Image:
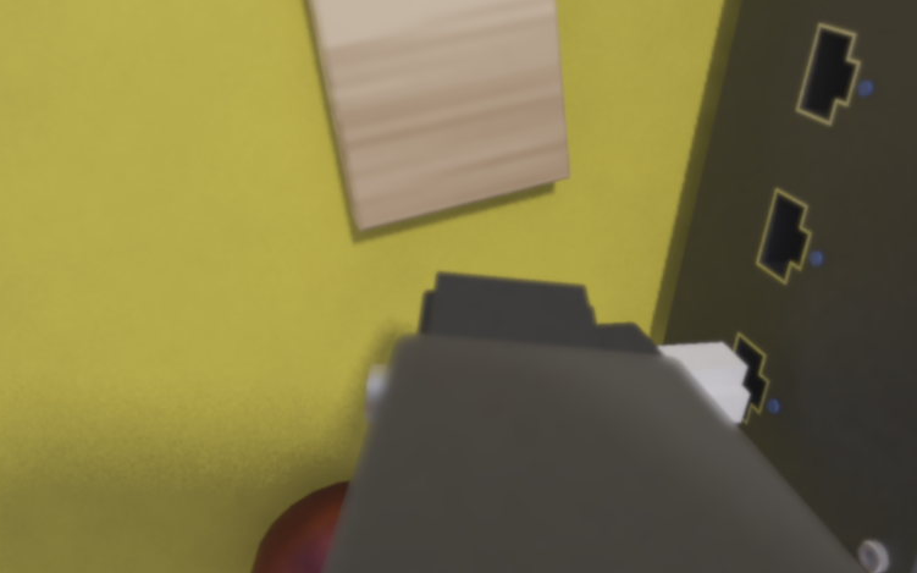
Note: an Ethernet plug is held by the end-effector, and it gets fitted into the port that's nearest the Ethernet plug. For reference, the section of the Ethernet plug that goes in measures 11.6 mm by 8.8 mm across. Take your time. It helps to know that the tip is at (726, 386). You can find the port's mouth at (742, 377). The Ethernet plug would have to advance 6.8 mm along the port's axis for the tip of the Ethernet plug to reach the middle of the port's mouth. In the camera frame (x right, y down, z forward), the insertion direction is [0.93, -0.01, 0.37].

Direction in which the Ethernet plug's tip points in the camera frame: [0.93, -0.01, 0.37]
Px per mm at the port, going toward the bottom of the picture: 6.3
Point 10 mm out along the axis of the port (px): (689, 381)
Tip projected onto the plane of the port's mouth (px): (763, 383)
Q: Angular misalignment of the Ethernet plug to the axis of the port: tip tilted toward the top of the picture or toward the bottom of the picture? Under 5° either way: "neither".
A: neither
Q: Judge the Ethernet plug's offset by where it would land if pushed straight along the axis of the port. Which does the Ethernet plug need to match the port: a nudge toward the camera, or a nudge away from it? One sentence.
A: It needs a nudge away from the camera.
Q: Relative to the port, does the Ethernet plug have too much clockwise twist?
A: Yes.
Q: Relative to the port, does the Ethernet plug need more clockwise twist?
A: No.
